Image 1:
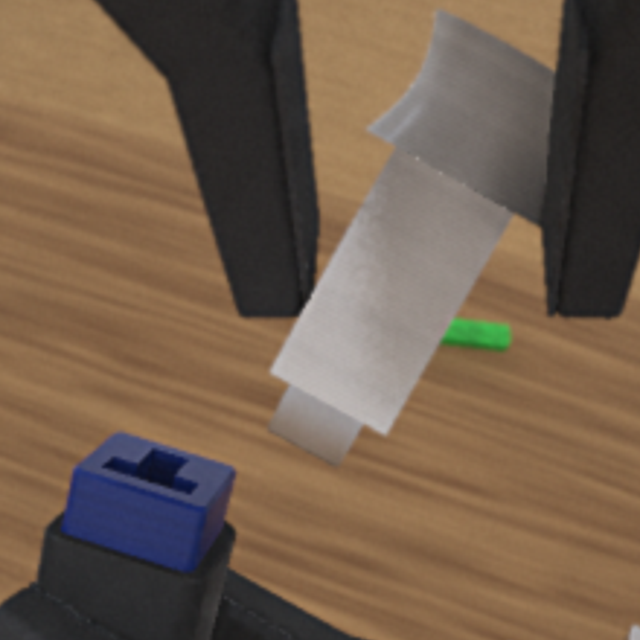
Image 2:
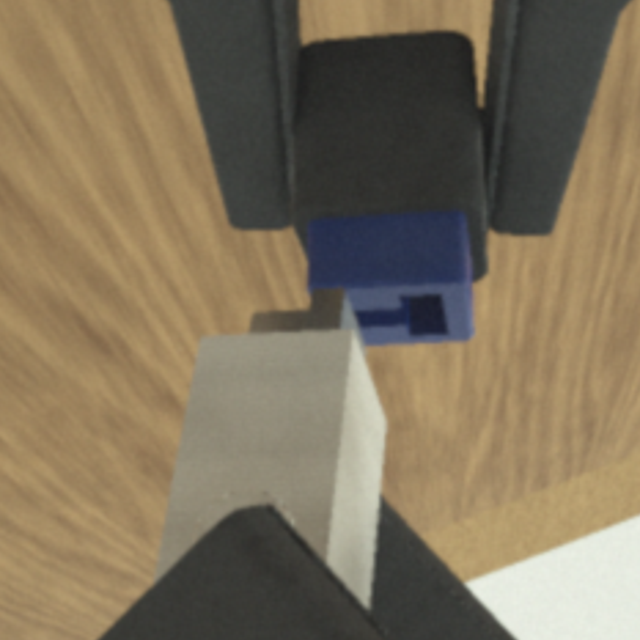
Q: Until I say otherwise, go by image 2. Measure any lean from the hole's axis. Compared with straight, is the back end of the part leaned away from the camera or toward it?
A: Toward the camera

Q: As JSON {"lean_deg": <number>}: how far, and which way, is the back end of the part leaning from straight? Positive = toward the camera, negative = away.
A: {"lean_deg": 12}

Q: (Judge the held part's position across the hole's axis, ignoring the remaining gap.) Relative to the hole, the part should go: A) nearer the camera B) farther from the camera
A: B

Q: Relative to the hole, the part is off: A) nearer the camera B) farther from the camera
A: A

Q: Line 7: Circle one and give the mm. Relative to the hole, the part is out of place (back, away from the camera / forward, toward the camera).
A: Forward, toward the camera, 11.1 mm

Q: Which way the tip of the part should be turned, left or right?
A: It should be turned to the left.

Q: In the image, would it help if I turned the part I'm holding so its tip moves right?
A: No

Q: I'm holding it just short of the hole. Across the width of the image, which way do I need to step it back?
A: To the right.

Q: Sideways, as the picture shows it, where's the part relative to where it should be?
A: Too far left

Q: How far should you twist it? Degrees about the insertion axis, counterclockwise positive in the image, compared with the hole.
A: -4

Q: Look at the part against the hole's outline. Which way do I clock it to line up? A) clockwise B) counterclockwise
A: A
